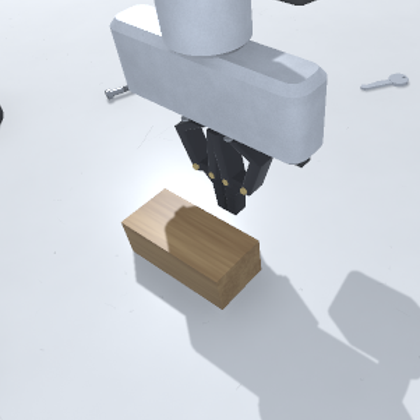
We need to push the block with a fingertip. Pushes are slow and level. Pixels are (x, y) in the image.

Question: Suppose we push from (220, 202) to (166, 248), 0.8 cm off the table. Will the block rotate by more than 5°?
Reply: Yes
